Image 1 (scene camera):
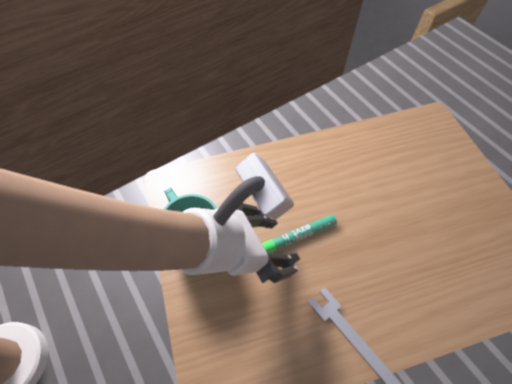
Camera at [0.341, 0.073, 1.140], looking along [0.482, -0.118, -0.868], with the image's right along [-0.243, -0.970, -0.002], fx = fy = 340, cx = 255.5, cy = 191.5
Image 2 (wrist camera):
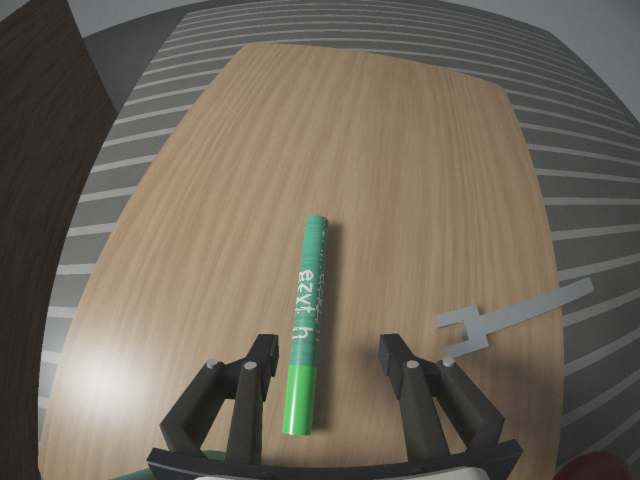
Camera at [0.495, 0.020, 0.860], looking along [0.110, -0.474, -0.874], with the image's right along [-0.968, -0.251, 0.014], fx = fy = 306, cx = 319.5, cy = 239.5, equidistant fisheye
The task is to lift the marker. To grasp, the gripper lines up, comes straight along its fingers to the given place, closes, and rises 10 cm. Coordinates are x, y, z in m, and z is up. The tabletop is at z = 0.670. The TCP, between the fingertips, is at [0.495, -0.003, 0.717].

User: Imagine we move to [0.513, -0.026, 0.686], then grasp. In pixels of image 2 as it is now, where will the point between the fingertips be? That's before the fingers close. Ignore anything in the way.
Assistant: [306, 311]

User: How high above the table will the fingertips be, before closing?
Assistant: 0.016 m

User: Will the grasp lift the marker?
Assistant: No.
